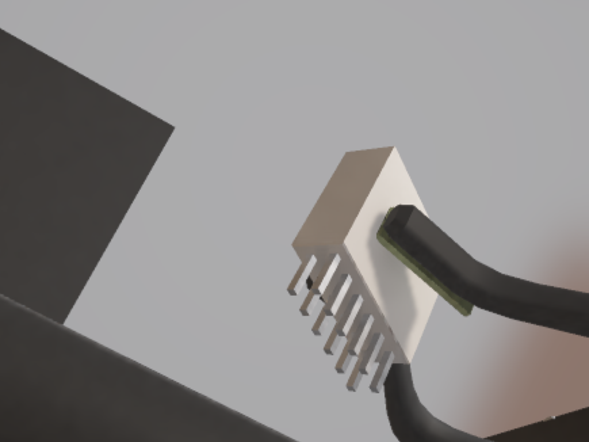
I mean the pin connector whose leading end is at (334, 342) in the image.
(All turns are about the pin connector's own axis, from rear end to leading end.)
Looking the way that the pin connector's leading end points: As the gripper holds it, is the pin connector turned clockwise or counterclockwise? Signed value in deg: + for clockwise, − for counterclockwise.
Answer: -27
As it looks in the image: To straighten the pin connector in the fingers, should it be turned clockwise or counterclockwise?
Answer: Counterclockwise
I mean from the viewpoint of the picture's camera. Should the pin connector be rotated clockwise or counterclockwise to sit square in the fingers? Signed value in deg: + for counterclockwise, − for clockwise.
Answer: 27
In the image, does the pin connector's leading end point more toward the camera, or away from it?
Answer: Toward
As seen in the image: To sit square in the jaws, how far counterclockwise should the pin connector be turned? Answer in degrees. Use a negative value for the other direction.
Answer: 27
